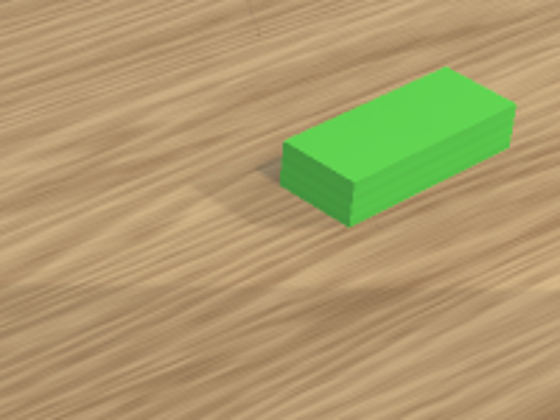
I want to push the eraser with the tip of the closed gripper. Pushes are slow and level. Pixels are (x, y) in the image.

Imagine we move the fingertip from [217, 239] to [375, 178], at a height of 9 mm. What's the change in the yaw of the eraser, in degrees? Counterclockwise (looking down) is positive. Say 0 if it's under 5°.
12
